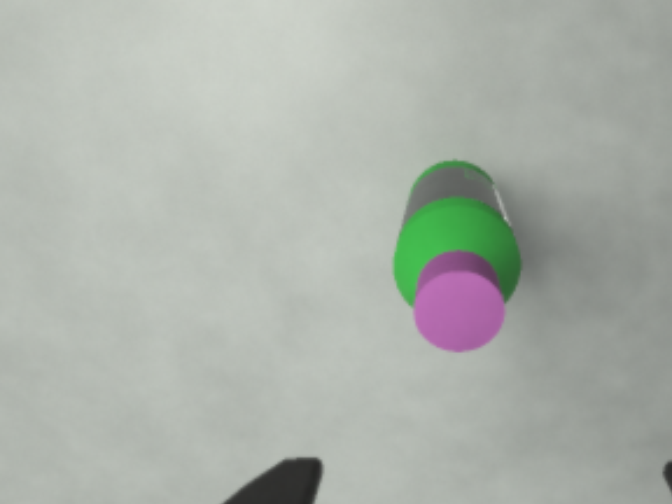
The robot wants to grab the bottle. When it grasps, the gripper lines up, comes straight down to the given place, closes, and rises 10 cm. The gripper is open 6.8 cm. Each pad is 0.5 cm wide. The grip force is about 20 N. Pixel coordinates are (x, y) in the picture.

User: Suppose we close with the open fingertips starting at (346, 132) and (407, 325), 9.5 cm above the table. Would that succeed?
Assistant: No.
